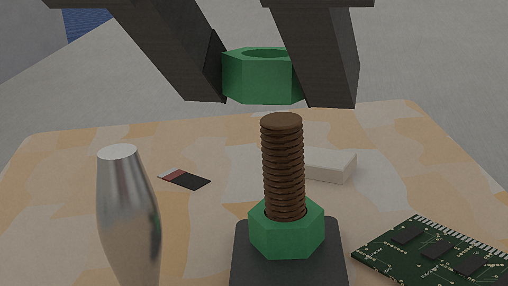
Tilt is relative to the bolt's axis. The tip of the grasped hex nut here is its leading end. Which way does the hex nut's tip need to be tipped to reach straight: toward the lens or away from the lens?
Away from the lens, by 6°.

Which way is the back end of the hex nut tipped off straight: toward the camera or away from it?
The back end is tipped away from the camera.

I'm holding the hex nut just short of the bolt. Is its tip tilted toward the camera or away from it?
Toward the camera.

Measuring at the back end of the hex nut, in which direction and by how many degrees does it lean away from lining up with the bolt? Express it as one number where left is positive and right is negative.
-4°

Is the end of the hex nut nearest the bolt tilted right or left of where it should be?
left

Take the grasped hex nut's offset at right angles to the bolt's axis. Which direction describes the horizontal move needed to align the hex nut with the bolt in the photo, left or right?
Right

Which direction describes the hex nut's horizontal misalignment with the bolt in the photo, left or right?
Left

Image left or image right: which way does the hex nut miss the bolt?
Image left

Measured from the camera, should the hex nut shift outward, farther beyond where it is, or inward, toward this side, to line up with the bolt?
Outward
